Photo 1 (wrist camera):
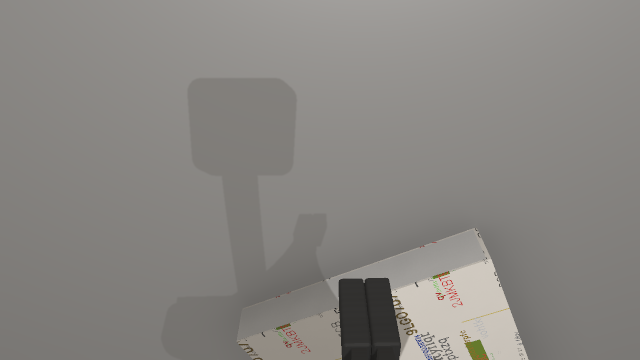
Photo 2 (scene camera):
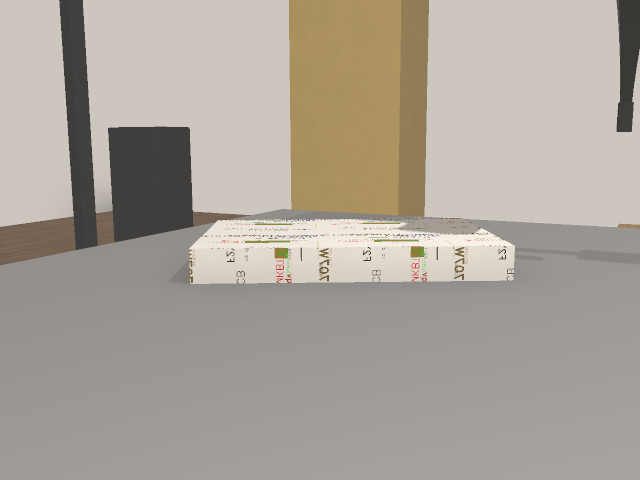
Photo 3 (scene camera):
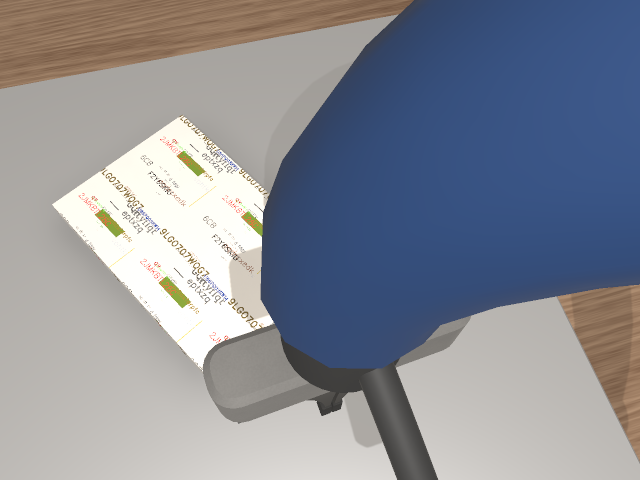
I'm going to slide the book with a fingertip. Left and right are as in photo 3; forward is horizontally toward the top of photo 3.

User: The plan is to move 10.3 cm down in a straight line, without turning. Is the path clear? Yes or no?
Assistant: No
